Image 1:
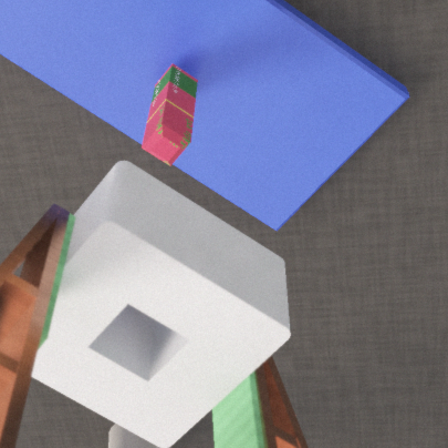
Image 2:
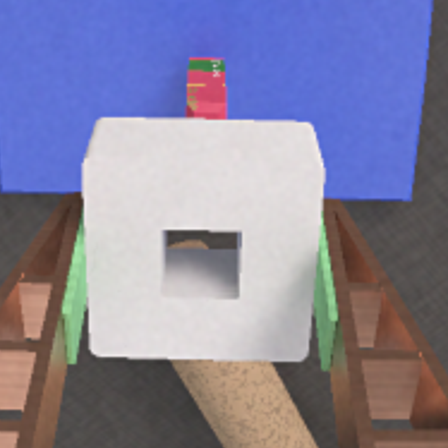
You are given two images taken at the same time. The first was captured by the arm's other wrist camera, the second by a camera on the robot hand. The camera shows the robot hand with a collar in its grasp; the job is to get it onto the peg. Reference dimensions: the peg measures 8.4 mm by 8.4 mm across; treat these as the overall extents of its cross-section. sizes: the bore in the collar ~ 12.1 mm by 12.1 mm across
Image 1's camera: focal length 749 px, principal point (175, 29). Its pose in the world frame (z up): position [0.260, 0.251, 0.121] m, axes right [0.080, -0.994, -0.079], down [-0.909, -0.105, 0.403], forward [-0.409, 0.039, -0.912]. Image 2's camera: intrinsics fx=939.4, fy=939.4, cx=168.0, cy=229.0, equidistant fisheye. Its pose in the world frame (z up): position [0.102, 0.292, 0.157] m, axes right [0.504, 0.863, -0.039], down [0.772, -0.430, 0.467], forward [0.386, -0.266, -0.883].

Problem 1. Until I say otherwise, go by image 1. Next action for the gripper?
It's lined up and straight, so push it straight on.
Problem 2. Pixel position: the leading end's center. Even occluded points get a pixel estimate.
(149, 272)
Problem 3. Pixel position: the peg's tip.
(165, 149)
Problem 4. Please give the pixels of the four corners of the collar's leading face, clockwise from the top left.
(121, 155), (288, 261), (173, 373), (17, 283)
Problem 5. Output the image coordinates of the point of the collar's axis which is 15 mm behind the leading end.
(139, 337)
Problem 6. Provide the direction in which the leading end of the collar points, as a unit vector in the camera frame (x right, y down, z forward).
[0.08, -0.41, 0.91]
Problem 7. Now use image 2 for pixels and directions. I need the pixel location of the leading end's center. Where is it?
(202, 217)
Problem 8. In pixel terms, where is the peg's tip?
(206, 124)
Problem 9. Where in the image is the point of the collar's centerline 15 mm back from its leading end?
(201, 260)
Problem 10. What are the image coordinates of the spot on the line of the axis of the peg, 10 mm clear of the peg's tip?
(205, 142)
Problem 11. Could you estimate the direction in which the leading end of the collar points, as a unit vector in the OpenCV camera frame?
[0.04, -0.46, 0.89]
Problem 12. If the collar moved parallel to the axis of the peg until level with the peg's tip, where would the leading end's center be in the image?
(203, 127)
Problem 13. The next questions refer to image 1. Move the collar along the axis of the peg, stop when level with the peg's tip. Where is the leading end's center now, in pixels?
(168, 147)
